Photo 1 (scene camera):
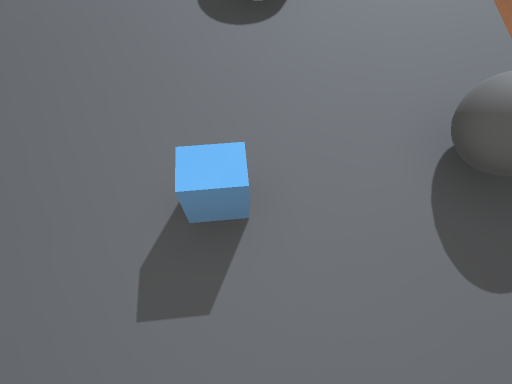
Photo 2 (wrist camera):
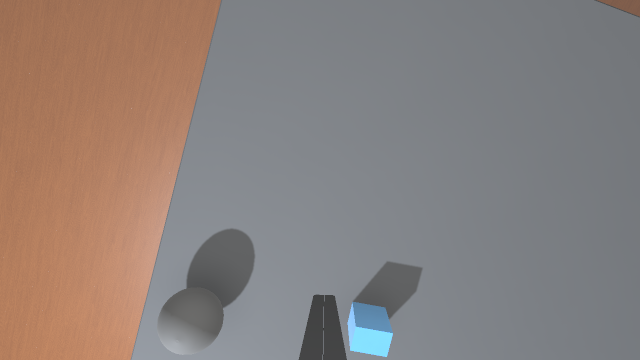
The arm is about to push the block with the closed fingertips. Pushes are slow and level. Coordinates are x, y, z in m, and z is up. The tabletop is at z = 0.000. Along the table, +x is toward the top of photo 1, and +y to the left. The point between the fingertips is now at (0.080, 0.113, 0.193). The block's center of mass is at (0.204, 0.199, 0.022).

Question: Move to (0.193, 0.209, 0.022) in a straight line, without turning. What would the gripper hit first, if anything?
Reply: The block
